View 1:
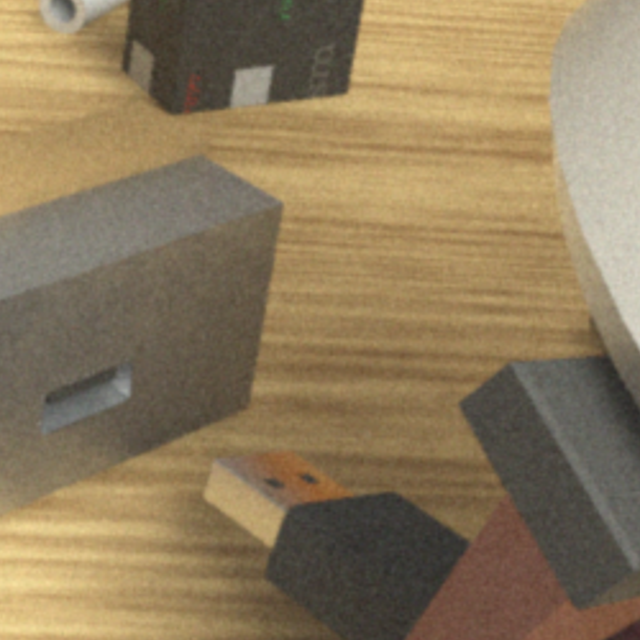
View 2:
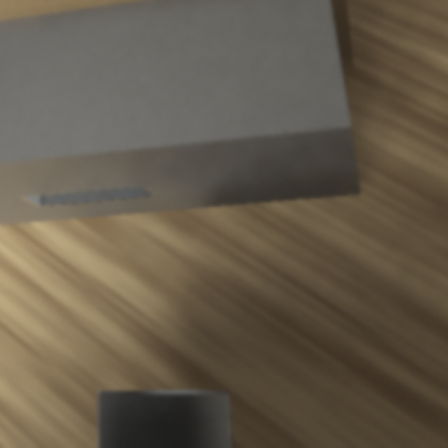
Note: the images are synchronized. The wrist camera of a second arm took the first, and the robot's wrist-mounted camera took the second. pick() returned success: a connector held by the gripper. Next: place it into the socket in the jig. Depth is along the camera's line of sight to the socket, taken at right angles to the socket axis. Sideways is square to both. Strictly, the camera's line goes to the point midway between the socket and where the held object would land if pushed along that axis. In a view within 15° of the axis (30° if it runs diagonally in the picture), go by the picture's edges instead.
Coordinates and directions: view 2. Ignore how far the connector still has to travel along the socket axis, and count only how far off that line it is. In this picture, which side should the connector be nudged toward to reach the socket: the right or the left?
It should be nudged toward the left.
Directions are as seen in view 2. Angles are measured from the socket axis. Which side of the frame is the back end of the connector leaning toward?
Left
